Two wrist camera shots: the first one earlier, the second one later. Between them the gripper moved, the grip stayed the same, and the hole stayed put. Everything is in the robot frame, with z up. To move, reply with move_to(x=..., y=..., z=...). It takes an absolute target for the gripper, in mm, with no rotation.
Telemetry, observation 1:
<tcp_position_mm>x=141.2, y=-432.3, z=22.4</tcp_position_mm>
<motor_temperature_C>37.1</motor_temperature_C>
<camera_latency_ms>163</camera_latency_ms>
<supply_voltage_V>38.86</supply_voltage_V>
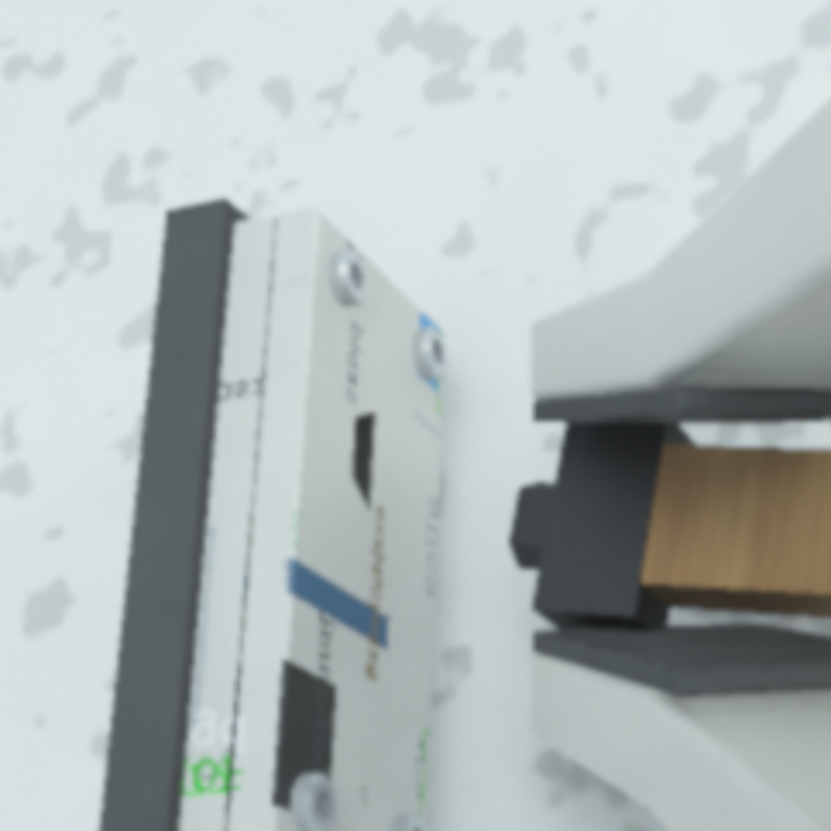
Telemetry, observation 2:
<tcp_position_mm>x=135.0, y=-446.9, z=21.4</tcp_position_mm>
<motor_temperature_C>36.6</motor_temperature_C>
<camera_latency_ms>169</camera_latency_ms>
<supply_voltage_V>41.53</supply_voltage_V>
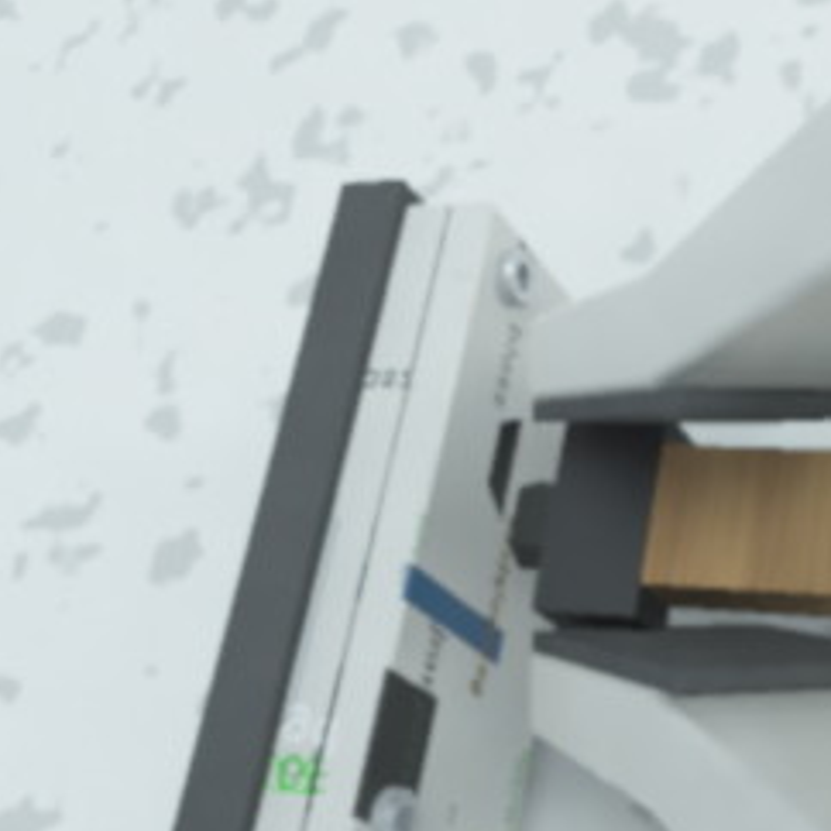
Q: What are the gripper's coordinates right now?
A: x=135.0, y=-446.9, z=21.4
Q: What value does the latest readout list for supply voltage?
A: 41.53 V
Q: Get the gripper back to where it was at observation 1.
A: move_to(x=141.2, y=-432.3, z=22.4)
